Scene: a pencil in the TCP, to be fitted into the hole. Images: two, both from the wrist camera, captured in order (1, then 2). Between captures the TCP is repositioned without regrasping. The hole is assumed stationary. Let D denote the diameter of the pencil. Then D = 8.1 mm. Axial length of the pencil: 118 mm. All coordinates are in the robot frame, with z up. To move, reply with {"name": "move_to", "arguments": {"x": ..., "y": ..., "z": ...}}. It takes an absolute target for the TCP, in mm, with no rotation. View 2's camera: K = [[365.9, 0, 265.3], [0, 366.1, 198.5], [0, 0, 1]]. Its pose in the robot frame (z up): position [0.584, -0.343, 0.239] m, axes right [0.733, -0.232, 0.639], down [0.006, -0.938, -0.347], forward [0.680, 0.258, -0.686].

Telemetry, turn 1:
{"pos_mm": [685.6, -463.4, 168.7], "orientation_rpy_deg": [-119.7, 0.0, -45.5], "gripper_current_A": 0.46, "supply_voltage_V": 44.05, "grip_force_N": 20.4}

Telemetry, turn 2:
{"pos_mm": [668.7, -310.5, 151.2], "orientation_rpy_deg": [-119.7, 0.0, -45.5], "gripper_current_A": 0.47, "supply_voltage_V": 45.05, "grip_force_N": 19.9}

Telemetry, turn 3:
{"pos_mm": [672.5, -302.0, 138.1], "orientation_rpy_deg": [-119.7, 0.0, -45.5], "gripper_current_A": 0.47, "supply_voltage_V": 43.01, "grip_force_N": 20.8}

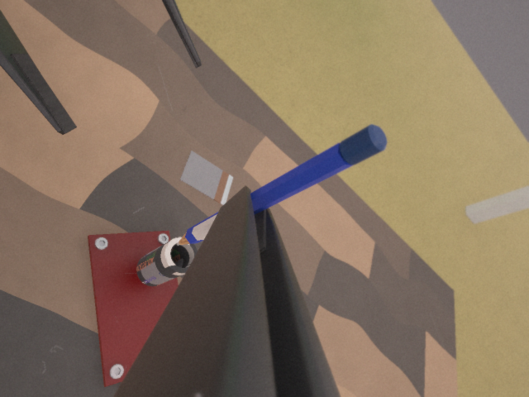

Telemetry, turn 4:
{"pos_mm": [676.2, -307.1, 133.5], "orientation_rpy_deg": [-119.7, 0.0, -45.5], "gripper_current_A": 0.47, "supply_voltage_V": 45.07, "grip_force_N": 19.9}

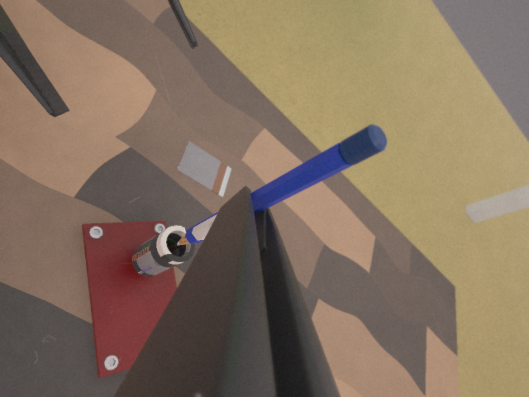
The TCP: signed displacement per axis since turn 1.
[-9.4, 156.3, -35.2]
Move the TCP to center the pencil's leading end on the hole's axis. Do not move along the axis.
{"name": "move_to", "arguments": {"x": 678.2, "y": -306.2, "z": 133.5}}
